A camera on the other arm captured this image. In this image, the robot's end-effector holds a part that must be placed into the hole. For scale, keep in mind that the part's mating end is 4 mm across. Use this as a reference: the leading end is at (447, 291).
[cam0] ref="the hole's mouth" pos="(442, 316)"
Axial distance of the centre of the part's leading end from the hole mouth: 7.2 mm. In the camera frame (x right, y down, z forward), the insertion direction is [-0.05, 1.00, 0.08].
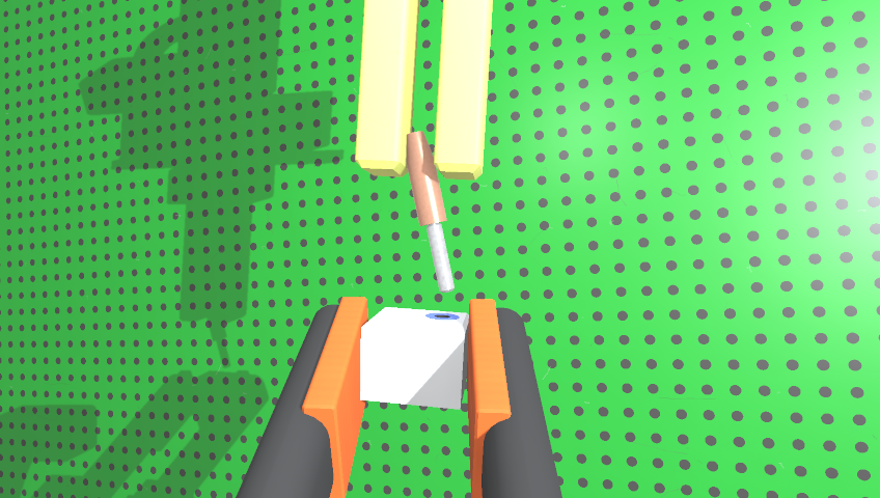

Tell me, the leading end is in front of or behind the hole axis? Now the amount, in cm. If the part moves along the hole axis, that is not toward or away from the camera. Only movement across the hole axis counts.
in front, 0.26 cm

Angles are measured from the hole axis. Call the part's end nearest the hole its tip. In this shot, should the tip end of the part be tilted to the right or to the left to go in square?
It should be tilted to the left.

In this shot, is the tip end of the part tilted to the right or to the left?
It's tilted to the right.

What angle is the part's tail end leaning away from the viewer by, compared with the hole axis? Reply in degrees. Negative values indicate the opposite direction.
+2.0
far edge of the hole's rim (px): (442, 314)
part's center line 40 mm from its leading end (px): (415, 139)
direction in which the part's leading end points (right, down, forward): [0.20, 0.98, 0.04]
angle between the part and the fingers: 15.4°
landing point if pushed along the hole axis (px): (446, 318)
